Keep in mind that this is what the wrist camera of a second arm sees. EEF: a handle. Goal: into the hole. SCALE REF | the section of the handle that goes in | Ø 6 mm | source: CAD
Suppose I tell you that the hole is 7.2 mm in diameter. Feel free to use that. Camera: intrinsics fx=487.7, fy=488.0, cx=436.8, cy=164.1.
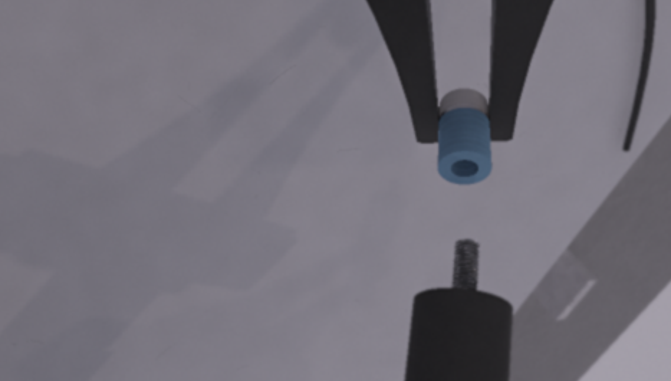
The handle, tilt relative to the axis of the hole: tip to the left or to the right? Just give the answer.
Right
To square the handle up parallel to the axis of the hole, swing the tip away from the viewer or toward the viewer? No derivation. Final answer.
Away
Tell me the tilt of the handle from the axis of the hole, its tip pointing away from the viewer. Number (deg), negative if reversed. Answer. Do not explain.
-5
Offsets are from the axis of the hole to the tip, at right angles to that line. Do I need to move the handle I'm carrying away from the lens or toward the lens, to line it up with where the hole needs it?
I need to move it away from the lens.
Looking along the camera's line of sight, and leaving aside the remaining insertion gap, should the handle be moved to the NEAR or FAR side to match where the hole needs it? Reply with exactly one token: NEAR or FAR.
FAR
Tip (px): (467, 243)
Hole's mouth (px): (464, 168)
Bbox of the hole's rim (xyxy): [450, 159, 478, 177]
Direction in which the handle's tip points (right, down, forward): [0.11, -0.83, 0.55]
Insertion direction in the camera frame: [0.02, -0.78, 0.63]
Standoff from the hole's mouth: 22.4 mm
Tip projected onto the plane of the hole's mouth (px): (466, 165)
